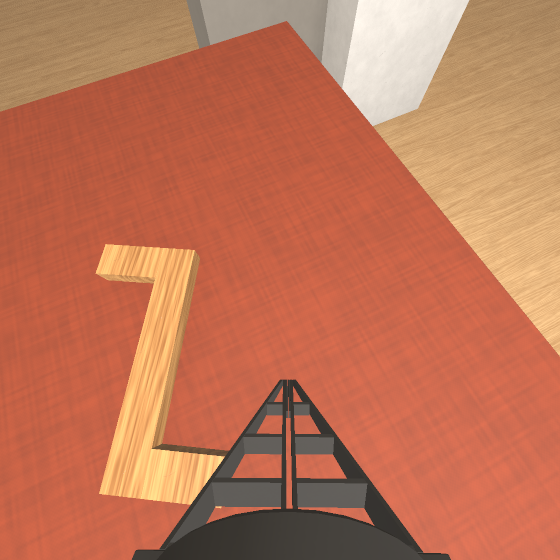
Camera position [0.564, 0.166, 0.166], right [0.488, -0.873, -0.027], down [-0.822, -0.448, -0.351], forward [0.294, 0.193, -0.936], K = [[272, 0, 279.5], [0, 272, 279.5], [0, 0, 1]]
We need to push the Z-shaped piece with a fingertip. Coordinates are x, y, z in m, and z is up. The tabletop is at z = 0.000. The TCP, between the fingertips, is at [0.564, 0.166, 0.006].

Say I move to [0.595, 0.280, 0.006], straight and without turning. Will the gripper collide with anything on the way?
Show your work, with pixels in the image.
Path of the gripper's tip: [287, 382] to [159, 249]
Height above the table: 0.006 m to 0.006 m
After 0.075 m, a finger hits the Z-shaped piece at [182, 303].
Answer: Yes.

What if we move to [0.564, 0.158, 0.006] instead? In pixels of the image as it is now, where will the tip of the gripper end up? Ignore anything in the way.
[300, 390]
